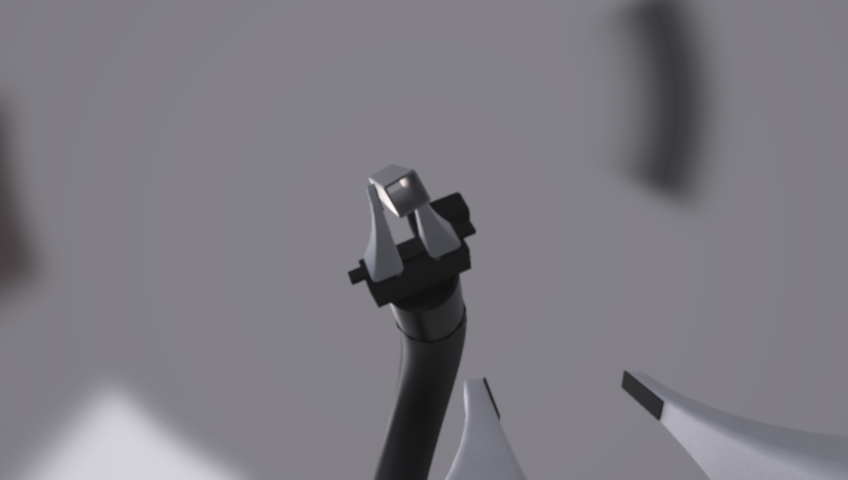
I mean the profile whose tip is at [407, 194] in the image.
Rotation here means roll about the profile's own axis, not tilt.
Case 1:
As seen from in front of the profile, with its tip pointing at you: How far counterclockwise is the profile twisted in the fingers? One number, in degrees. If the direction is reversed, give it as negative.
8
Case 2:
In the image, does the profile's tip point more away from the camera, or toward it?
toward
